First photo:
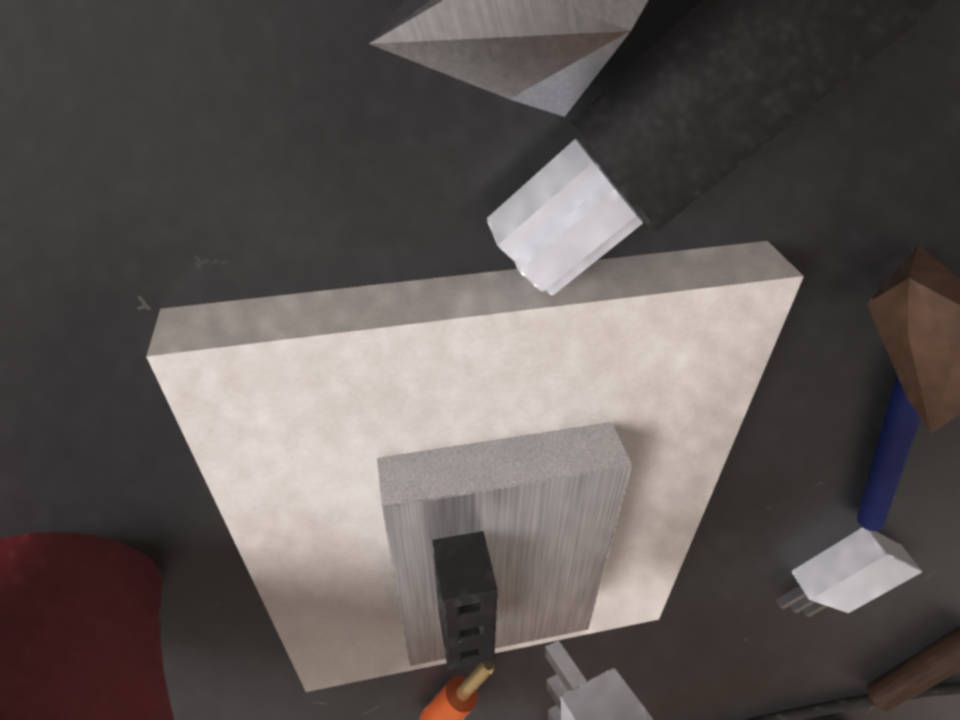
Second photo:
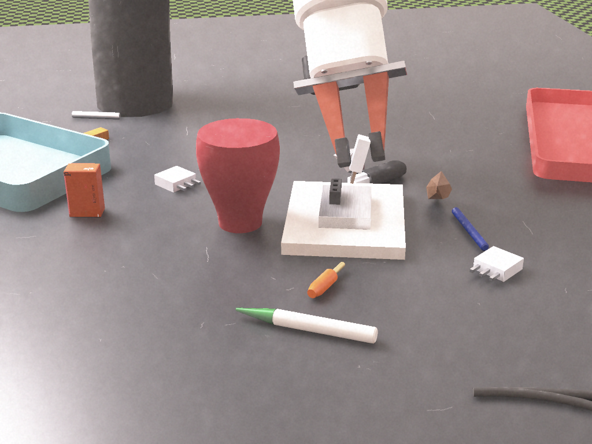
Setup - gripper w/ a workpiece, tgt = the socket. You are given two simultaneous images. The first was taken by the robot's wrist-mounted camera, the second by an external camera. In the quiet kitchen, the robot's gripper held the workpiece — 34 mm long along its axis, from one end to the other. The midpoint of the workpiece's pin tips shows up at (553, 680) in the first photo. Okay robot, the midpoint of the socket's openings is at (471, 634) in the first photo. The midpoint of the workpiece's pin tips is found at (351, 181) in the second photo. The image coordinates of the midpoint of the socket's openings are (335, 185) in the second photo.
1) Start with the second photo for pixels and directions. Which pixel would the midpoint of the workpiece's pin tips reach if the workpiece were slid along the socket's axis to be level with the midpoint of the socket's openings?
(351, 189)
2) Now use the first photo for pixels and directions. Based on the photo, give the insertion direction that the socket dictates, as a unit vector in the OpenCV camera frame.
[-0.20, -0.66, 0.73]
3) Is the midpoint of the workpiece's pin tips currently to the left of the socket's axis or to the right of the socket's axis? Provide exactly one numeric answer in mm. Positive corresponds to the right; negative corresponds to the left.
11
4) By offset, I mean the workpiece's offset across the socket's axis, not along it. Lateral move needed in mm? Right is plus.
-11 mm
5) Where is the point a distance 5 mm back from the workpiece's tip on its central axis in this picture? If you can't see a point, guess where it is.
(569, 707)
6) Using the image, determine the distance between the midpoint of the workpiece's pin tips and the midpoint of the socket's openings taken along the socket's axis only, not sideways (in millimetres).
7
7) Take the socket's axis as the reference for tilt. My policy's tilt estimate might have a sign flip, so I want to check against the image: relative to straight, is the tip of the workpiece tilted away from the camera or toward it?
The tip is tilted away from the camera.
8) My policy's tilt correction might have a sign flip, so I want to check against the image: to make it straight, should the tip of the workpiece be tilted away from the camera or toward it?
The tip should be tilted toward the camera.
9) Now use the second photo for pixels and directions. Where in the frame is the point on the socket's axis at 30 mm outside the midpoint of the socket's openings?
(336, 148)
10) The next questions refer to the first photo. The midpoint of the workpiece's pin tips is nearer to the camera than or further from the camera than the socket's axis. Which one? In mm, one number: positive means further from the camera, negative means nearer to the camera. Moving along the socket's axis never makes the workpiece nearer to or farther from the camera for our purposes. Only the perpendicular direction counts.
9
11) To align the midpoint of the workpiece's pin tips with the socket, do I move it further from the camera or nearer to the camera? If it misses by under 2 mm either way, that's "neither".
nearer
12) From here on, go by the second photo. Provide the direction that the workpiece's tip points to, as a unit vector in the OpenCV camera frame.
[-0.26, 0.94, 0.23]
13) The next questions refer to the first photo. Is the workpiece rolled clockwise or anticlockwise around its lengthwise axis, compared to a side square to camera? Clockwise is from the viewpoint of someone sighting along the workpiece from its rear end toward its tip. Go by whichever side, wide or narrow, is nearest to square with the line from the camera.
clockwise
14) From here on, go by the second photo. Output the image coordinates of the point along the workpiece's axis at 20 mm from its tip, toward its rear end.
(359, 156)
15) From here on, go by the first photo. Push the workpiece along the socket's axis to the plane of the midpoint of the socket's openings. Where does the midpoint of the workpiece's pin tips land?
(541, 639)
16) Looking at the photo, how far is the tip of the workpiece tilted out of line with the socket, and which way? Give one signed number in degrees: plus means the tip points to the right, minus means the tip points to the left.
-16°
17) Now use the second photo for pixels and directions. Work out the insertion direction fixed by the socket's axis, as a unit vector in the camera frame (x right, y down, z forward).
[0.00, 0.89, 0.46]
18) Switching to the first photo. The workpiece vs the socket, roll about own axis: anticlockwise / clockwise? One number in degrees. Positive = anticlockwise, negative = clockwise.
0
